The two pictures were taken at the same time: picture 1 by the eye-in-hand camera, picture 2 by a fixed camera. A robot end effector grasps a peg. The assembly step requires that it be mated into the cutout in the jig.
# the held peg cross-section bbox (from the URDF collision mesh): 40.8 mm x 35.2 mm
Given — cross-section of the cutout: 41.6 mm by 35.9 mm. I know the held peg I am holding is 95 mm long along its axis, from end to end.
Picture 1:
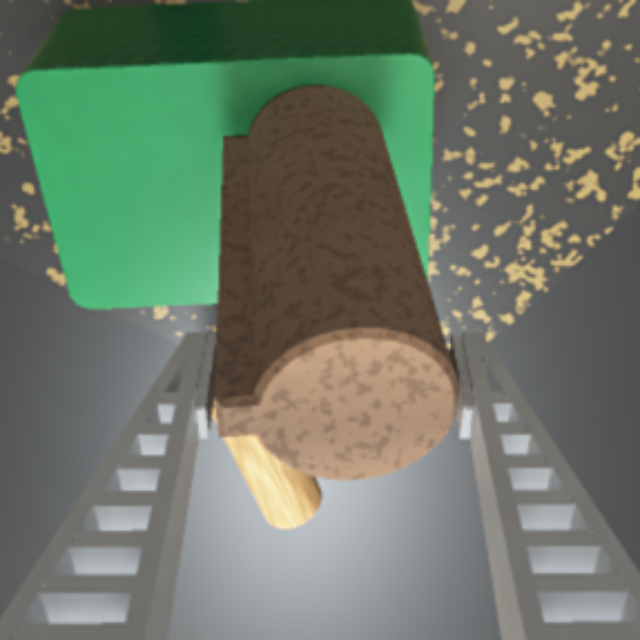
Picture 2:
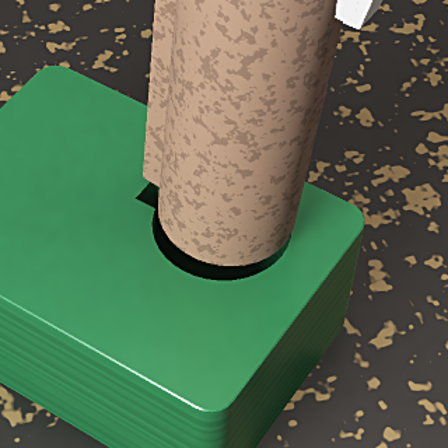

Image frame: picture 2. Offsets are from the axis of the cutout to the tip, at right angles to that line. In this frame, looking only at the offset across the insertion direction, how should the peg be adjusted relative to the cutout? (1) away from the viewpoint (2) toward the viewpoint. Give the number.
2

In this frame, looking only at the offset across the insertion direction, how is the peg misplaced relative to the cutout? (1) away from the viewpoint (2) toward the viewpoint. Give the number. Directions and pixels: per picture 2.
1

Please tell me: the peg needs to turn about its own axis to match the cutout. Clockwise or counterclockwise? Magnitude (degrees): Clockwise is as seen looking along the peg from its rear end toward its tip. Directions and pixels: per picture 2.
counterclockwise, 2°

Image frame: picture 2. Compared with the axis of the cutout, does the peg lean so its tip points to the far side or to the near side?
far side

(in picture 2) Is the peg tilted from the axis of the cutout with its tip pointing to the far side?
yes

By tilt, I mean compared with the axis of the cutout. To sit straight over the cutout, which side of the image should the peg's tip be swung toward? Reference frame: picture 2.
Right

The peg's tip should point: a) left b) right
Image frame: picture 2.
b
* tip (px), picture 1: x=315, y=147
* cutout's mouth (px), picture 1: x=315, y=148
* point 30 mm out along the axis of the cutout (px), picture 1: x=316, y=210
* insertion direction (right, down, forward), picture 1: [-0.03, -0.57, 0.82]
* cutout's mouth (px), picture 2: x=221, y=225
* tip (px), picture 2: x=226, y=212
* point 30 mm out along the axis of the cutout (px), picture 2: x=227, y=144
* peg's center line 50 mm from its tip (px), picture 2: x=248, y=73
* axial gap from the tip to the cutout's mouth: 0.003 m
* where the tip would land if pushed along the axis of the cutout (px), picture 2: x=225, y=220
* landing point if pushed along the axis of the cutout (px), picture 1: x=315, y=142
